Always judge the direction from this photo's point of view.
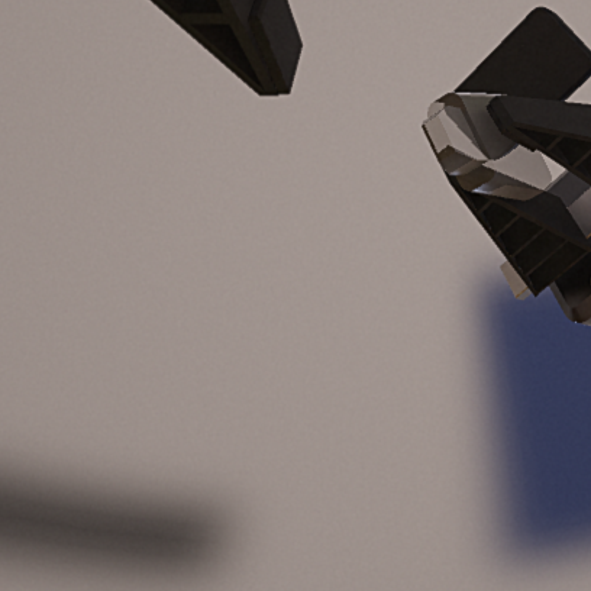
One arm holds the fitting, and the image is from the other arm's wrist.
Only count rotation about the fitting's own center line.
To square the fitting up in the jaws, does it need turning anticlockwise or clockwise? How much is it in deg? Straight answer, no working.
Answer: 13° anticlockwise

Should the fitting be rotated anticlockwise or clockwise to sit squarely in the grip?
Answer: anticlockwise
